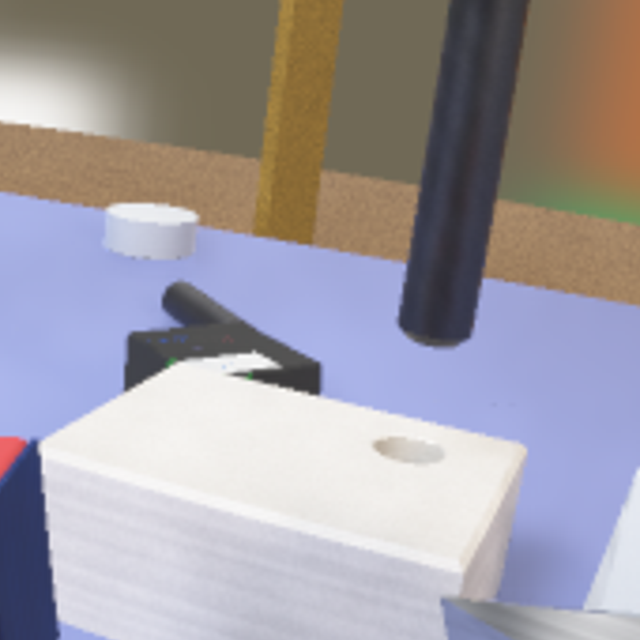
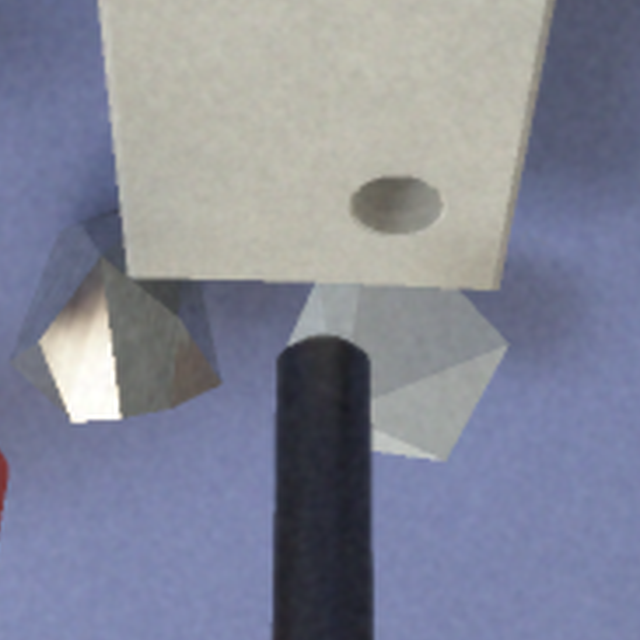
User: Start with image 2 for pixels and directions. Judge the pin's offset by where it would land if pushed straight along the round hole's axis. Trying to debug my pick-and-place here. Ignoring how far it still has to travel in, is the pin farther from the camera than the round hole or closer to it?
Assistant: Farther

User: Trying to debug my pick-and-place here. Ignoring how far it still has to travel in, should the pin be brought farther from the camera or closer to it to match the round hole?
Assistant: Closer

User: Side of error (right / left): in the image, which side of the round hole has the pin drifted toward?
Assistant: Left

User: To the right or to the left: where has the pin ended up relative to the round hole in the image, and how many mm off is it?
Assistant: To the left, 9 mm
